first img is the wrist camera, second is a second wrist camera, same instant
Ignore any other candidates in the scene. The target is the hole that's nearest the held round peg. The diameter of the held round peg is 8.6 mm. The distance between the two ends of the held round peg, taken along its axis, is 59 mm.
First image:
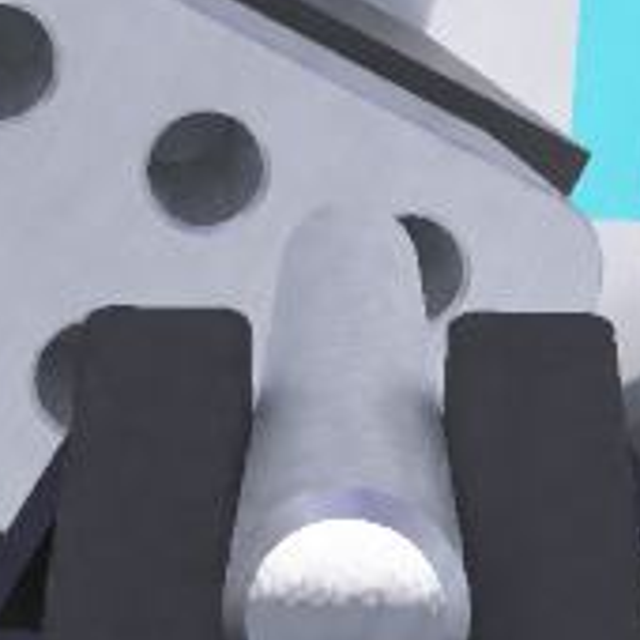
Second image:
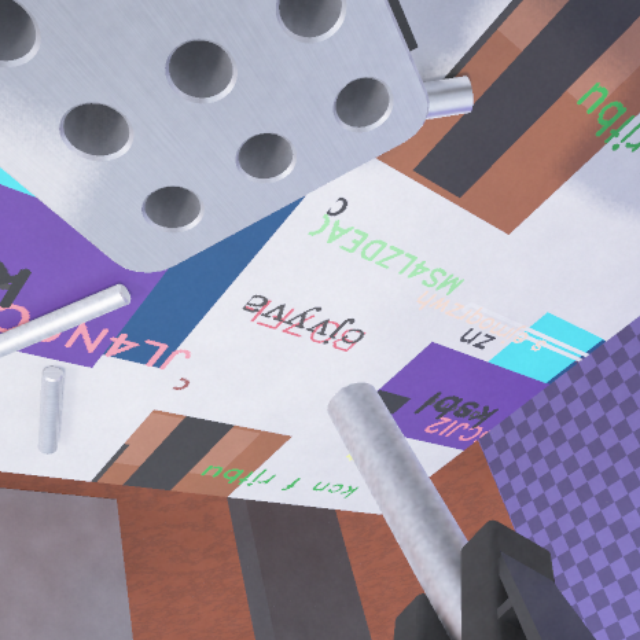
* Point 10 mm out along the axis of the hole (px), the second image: (277, 194)
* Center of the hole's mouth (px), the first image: (206, 170)
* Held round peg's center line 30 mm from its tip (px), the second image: (436, 548)
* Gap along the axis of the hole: 52.5 mm
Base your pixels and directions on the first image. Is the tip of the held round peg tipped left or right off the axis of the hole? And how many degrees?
Right, 10 degrees
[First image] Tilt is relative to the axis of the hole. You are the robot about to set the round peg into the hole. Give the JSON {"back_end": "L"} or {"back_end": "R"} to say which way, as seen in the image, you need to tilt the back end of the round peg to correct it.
{"back_end": "R"}
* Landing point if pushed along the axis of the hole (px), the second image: (281, 182)
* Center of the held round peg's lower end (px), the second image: (349, 398)
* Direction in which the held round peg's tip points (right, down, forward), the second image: [-0.46, -0.71, 0.54]
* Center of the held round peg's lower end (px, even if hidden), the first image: (349, 266)
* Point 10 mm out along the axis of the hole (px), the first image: (219, 196)
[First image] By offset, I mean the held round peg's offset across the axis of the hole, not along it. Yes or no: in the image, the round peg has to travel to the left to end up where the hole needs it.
Yes
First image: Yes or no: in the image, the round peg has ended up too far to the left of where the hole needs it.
No
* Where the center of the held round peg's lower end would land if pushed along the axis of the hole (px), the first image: (244, 108)
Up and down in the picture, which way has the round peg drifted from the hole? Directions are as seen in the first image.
Up
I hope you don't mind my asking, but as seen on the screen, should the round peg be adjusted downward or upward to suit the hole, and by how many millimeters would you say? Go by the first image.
Downward, 5.3 mm
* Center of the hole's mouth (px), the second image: (266, 158)
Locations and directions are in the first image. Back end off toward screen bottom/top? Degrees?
Toward screen top, 4°
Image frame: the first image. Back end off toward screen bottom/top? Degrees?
Toward screen top, 4°
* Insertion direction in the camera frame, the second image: [-0.31, -0.81, 0.50]
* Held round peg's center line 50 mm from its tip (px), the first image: (346, 531)
